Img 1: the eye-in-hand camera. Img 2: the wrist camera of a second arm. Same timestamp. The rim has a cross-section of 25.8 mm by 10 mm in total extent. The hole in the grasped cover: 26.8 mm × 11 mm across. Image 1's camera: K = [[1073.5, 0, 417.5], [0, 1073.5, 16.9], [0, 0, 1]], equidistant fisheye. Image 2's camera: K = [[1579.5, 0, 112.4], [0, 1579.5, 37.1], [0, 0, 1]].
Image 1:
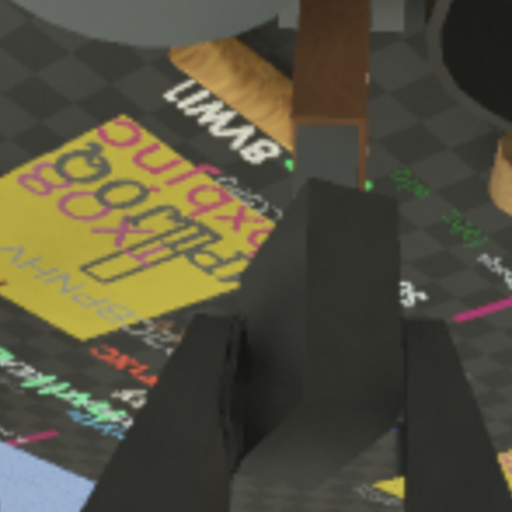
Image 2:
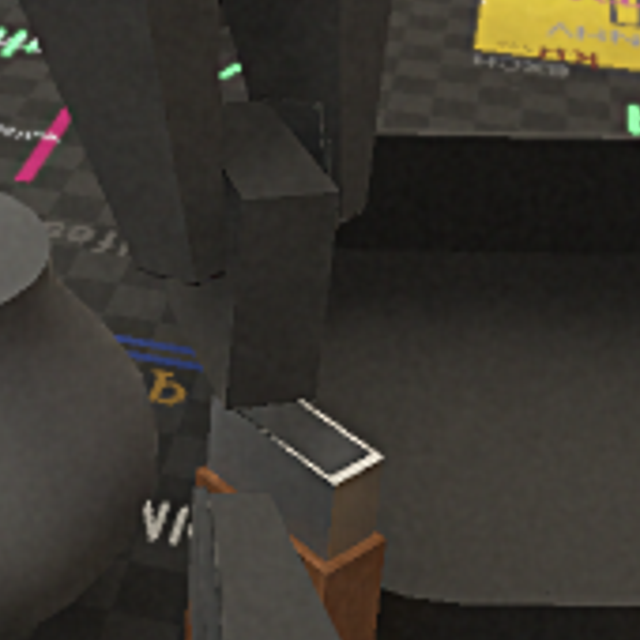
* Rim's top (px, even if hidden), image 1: (326, 240)
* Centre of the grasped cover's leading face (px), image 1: (314, 237)
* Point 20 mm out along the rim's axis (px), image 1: (321, 349)
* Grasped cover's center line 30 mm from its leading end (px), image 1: (311, 421)
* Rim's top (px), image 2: (295, 425)
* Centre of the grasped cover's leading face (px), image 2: (237, 348)
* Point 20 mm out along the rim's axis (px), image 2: (306, 310)
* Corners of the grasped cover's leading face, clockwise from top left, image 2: (165, 300), (248, 292), (315, 401), (224, 412)
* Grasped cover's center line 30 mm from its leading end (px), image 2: (253, 171)
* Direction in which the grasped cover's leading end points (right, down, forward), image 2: [-0.05, 0.92, 0.39]
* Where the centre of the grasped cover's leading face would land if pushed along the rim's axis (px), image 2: (234, 387)
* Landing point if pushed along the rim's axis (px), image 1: (316, 198)

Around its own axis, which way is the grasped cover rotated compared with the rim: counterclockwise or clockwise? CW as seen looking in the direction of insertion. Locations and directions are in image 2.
Clockwise

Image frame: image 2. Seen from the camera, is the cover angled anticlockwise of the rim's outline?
No

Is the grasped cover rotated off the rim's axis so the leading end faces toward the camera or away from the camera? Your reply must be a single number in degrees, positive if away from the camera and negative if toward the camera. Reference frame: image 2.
-1

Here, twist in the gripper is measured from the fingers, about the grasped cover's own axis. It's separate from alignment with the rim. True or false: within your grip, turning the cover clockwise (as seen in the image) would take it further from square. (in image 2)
True

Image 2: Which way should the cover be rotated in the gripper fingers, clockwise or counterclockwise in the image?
Counterclockwise

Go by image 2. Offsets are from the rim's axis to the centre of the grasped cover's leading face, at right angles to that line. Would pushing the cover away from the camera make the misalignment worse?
Yes
